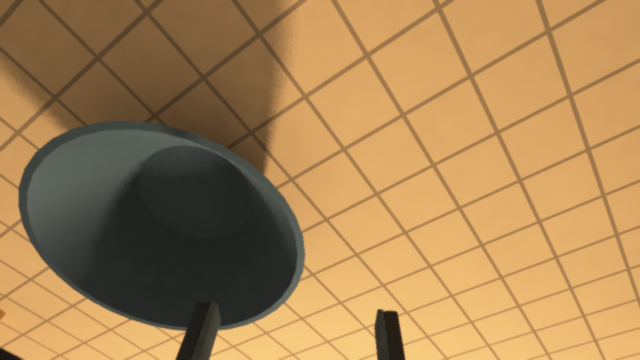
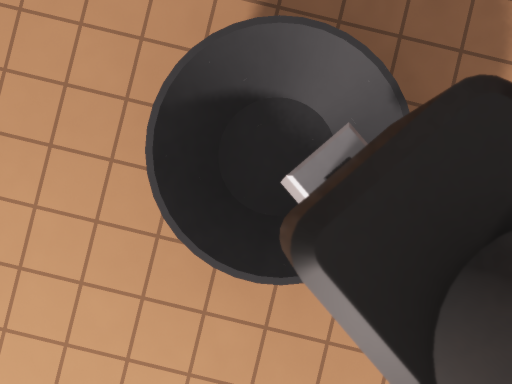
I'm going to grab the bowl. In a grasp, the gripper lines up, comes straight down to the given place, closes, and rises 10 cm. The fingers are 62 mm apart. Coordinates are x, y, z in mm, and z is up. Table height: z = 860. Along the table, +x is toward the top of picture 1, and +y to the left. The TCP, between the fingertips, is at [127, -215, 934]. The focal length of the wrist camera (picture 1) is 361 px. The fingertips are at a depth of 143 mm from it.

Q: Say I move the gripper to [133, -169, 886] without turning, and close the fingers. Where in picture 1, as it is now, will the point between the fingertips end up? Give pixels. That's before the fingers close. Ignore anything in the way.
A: [214, 220]

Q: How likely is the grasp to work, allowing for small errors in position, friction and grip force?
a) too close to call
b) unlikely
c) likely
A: b
